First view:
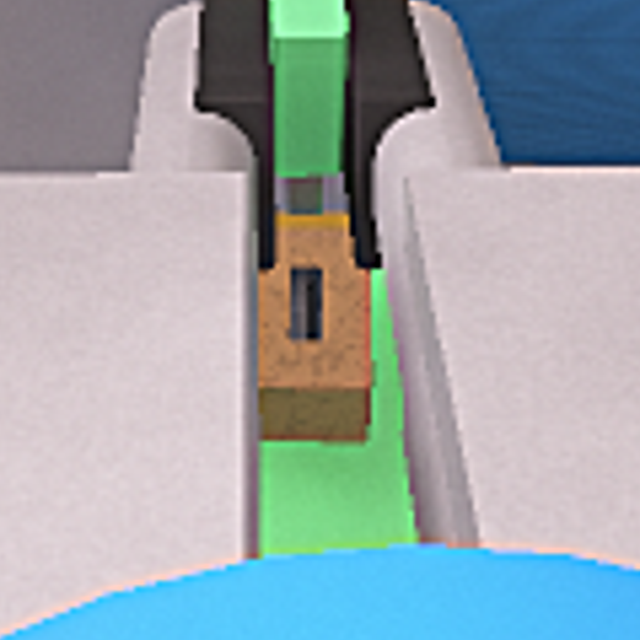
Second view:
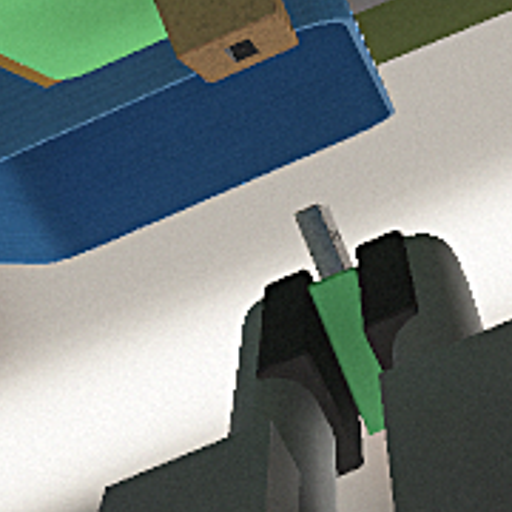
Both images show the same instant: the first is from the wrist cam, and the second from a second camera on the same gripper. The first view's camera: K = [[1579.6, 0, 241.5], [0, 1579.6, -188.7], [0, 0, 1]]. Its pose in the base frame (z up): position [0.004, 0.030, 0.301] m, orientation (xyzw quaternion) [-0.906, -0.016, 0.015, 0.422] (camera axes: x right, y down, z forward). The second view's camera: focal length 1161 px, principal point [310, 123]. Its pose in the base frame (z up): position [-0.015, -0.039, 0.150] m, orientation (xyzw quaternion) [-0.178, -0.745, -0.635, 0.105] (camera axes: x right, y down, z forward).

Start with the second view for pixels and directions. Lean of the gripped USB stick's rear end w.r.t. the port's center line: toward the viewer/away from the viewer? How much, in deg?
0.0°

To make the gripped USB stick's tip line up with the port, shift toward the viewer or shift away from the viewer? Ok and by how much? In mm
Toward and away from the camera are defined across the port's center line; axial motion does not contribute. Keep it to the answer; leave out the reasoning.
Away, 1 mm
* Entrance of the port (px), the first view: [306, 303]
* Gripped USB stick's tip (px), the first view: [303, 177]
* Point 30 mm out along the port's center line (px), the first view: [308, 176]
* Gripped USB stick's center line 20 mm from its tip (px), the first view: [305, 78]
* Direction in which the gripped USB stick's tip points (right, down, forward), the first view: [0.01, 0.77, 0.64]
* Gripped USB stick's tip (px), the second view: [311, 209]
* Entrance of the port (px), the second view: [241, 50]
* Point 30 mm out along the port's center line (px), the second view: [306, 207]
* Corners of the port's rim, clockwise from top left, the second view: [222, 49], [247, 38], [260, 52], [236, 62]
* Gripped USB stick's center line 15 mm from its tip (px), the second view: [345, 291]
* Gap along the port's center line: 31 mm
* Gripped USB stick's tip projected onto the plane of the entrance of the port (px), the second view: [244, 48]
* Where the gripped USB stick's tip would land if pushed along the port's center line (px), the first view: [301, 309]
